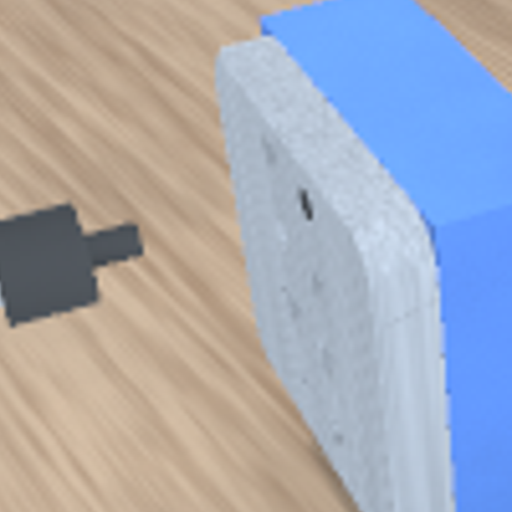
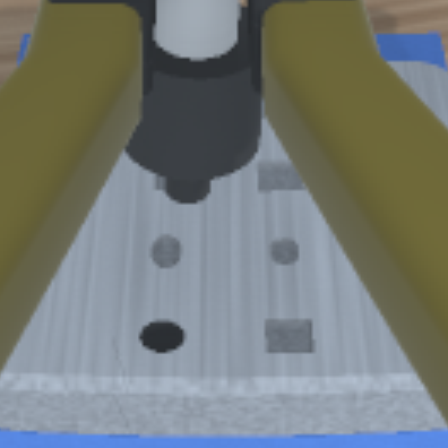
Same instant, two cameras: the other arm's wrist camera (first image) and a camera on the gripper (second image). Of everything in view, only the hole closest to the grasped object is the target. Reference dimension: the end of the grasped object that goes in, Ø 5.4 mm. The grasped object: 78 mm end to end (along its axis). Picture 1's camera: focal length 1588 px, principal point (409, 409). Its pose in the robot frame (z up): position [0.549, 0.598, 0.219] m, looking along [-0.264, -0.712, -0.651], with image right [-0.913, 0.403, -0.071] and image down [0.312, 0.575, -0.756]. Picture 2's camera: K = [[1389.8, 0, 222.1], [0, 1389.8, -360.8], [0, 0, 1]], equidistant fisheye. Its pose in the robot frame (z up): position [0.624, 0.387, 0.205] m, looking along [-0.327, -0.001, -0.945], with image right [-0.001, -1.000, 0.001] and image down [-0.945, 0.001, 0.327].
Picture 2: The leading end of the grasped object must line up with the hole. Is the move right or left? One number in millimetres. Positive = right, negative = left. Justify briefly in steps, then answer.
Tip at (187, 189), hole at (162, 336)
Gap along the axis ≈ 26.2 mm
Pushed straight in, it lands at (190, 338)
Its miss has a component of 27.8 px right
Scale that way ≈ 7.9 px/mm
Offset = 27.8 / 7.9 = 3.5 mm
Final answer: -3.5
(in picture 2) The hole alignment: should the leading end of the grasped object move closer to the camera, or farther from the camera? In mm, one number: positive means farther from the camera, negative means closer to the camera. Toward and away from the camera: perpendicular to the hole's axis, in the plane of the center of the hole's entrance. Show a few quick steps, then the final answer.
Picture 2: tip at (187, 189), hole at (162, 336)
Picture 1: tip at (139, 238), hole at (305, 203)
Let g be the gap along the axis, d the offset away from picture 2's camera, and s the offset to the right in picture 2
s ≈ 3.5 mm
In picture 2 it looks 17.3 mm out along the axis: 0.67 g + 0.74 d - 0.01 s = 17.3
In picture 1 it looks 26.1 mm out along the axis: 0.97 g + 0.13 d + 0.21 s = 26.1
Solving: g = 26.2 mm, d = -0.3 mm
Final answer: +0.3
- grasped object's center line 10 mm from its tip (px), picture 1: (75, 255)
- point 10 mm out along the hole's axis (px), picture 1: (245, 221)
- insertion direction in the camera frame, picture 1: [0.91, -0.31, 0.26]
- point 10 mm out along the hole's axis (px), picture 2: (160, 283)
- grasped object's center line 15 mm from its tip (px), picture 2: (192, 89)
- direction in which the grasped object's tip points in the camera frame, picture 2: [-0.05, 0.94, 0.33]
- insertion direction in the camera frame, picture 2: [0.00, 0.94, 0.33]
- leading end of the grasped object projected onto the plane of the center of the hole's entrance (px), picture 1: (297, 191)
